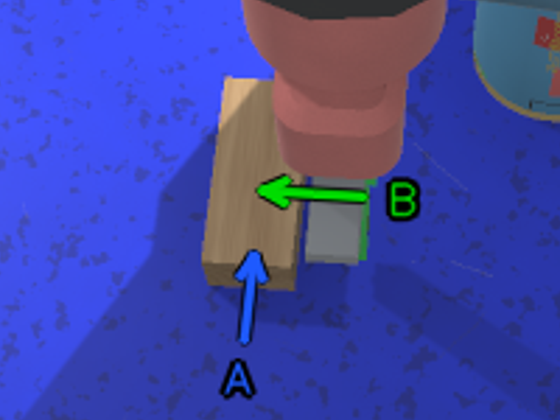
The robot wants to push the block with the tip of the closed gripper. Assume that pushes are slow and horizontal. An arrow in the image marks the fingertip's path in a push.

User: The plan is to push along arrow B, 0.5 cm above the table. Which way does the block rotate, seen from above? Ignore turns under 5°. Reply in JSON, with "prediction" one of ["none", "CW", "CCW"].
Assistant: {"prediction": "none"}

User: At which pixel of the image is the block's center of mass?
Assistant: (259, 183)
